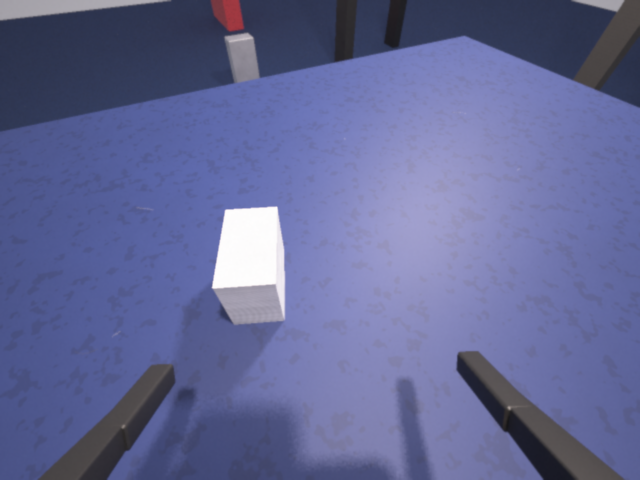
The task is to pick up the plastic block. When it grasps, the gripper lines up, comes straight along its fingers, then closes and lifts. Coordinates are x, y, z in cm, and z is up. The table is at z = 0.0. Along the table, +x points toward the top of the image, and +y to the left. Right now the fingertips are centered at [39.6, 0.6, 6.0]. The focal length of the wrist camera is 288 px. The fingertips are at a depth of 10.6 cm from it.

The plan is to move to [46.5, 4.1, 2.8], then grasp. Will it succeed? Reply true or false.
true
